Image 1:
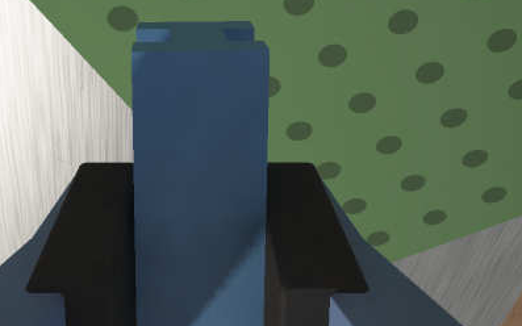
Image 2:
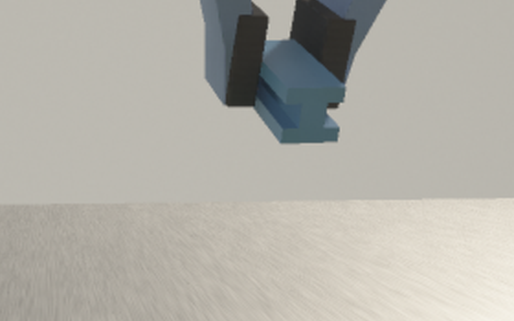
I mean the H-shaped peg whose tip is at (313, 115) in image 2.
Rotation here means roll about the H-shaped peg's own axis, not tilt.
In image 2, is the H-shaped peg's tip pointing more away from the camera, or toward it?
toward
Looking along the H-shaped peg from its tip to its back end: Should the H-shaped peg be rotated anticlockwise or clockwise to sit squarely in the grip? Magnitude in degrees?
3° clockwise
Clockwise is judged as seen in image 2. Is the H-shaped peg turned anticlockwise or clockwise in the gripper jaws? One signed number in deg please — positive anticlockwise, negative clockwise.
3
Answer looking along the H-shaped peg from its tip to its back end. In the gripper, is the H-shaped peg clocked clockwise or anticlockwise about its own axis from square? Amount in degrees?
3° anticlockwise
